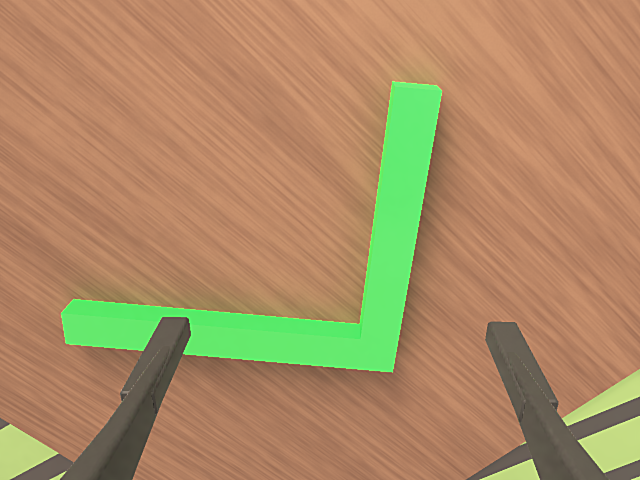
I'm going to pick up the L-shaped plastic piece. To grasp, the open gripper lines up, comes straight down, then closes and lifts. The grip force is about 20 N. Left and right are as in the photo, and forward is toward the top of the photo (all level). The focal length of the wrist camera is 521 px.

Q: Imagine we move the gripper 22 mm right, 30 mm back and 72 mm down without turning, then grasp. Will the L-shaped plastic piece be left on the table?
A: No.

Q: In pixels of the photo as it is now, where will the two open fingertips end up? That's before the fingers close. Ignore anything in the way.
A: [281, 291] and [485, 294]

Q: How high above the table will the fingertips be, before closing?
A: 5 mm

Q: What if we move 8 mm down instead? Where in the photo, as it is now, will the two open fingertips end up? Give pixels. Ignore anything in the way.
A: [196, 313] and [480, 318]

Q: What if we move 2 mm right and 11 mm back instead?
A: [200, 353] and [488, 358]

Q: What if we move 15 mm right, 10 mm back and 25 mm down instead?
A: [248, 311] and [504, 315]

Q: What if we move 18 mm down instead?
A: [203, 297] and [472, 300]

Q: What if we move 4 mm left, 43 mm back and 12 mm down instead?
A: [199, 400] and [450, 405]

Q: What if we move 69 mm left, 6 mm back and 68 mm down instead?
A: [81, 248] and [291, 251]

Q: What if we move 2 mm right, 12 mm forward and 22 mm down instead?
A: [209, 263] and [481, 267]

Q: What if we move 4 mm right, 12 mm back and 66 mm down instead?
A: [240, 264] and [454, 266]
